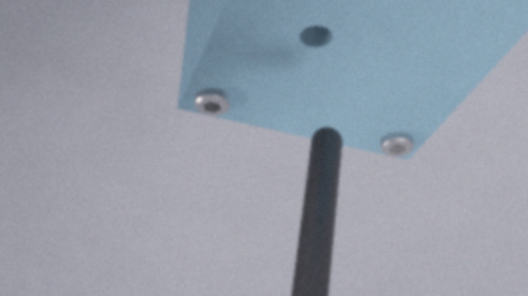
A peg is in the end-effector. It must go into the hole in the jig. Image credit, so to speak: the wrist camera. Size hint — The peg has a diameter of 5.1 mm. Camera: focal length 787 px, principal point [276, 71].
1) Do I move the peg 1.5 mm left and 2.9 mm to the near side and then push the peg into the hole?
No. Swing the peg's tail end 7 degrees right and 5 degrees to the far side, pivoting on its leading end. Then make that move, and slide it straight in.
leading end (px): [328, 130]
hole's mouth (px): [316, 37]
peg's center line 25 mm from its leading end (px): [312, 269]
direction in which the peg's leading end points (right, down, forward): [0.13, -0.71, 0.69]
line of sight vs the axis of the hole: 48 degrees
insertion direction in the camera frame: [0.01, -0.77, 0.64]
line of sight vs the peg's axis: 50 degrees
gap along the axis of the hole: 17.4 mm
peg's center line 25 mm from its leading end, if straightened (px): [333, 277]
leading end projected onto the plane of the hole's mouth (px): [325, 48]
